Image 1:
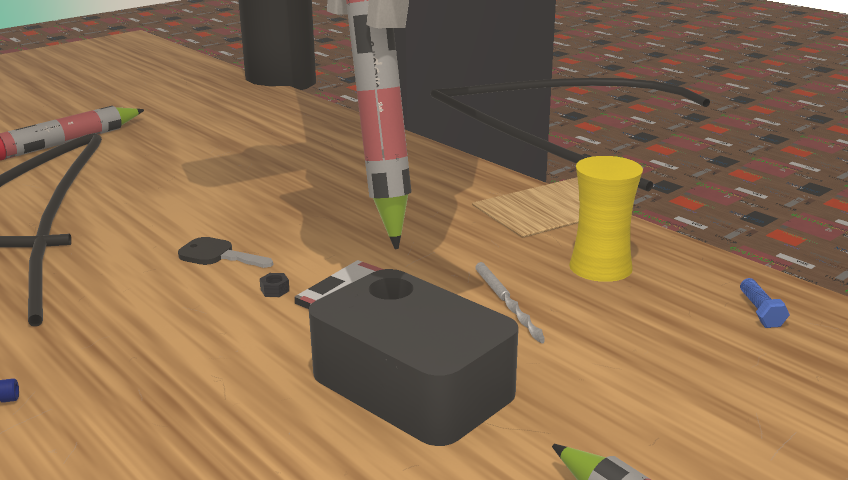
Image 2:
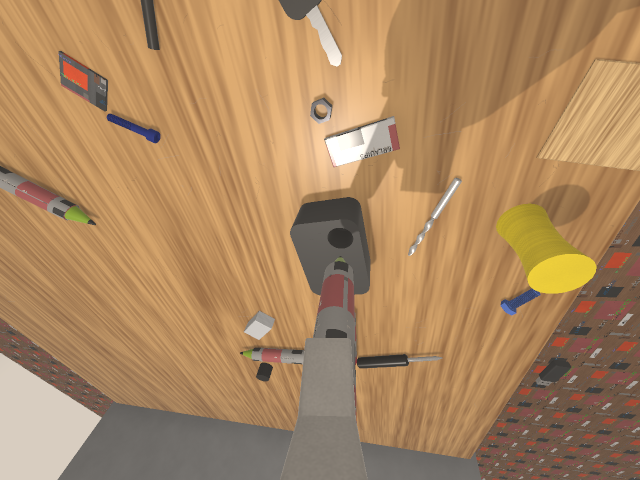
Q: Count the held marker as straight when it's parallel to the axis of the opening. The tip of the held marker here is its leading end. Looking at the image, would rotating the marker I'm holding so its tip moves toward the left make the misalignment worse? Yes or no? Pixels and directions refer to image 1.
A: No
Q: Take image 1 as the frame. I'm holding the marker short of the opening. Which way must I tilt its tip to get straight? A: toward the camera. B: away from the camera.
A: B
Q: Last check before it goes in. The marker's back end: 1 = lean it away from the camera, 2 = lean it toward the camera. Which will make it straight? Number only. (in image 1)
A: 2
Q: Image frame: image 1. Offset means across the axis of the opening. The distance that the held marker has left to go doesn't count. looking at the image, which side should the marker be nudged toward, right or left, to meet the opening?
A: left
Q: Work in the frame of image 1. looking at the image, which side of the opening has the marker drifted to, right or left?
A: right
